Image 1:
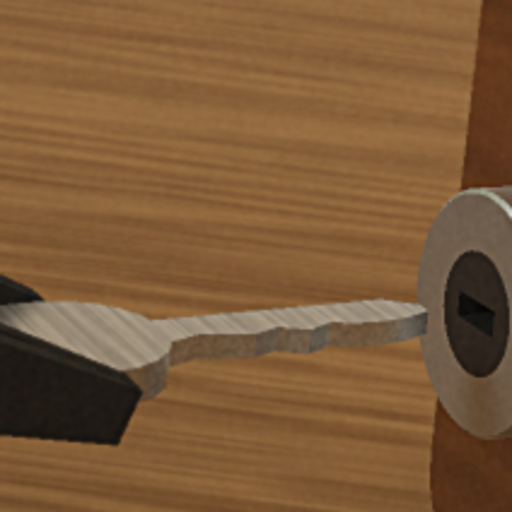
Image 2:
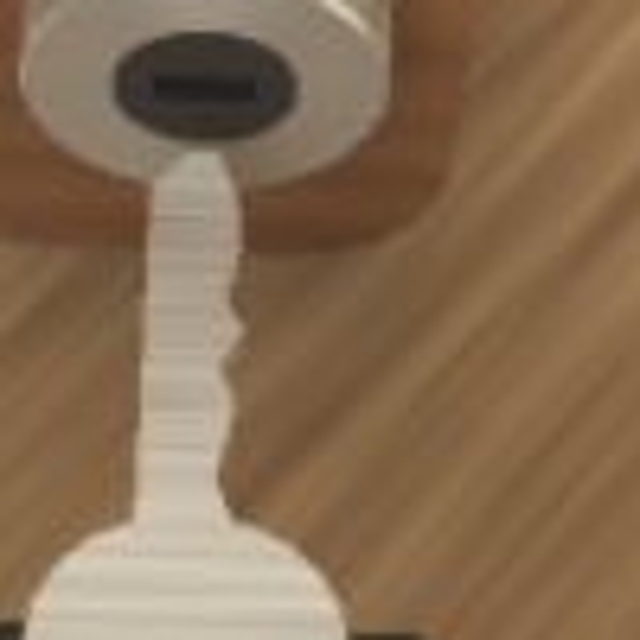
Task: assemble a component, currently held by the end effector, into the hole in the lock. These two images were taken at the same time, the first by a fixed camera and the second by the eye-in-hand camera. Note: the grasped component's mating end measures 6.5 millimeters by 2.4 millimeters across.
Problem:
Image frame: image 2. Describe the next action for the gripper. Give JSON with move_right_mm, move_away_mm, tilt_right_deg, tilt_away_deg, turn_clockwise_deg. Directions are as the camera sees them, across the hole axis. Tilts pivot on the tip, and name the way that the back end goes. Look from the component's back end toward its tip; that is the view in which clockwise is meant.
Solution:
{"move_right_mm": 0.0, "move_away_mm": 0.0, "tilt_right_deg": 0, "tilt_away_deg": 0, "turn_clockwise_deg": 0}
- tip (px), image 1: (422, 319)
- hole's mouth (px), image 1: (476, 313)
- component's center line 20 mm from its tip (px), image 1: (231, 338)
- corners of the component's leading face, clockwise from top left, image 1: (418, 304), (428, 310), (425, 334), (416, 327)
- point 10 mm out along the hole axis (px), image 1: (386, 322)
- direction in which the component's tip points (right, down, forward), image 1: [0.81, 0.02, 0.59]
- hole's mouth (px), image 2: (204, 88)
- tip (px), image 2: (202, 162)
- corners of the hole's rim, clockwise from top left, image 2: (153, 74), (256, 78), (255, 101), (153, 98)
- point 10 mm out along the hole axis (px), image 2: (200, 211)
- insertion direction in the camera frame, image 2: [0.03, -0.84, 0.55]
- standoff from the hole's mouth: 6.1 mm
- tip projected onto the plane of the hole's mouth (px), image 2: (205, 88)
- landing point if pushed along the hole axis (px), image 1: (476, 313)
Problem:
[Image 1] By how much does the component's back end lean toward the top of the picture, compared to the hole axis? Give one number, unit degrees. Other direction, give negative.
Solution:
0.0
